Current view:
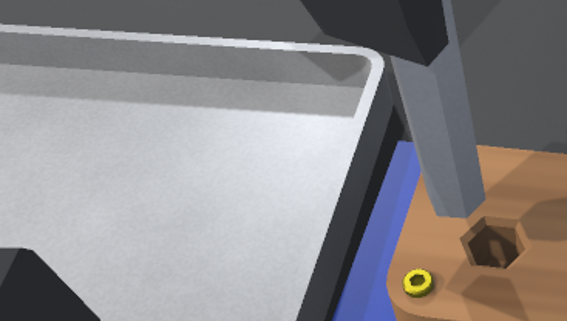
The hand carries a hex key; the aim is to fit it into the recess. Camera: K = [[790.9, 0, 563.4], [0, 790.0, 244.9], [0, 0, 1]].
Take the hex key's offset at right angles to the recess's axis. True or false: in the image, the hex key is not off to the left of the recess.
False
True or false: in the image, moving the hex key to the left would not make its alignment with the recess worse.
False
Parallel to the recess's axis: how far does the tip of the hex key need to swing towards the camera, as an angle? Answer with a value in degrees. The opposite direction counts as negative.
+1
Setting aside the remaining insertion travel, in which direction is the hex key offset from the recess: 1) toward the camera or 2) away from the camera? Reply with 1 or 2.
2
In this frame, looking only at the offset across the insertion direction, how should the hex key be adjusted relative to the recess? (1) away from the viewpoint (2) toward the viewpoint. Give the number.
2
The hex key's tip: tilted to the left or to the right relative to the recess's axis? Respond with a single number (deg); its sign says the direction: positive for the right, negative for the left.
+2
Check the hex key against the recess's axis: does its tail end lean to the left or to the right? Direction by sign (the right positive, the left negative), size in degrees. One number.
-2
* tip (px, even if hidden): [457, 199]
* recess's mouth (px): [495, 242]
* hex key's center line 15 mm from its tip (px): [442, 131]
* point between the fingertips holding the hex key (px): [422, 7]
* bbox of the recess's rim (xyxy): [467, 221, 523, 264]
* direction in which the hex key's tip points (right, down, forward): [0.03, 0.58, 0.81]
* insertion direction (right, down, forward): [0.00, 0.61, 0.80]
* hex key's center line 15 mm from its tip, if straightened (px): [446, 129]
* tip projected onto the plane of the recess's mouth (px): [463, 237]
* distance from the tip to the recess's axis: 0.55 cm
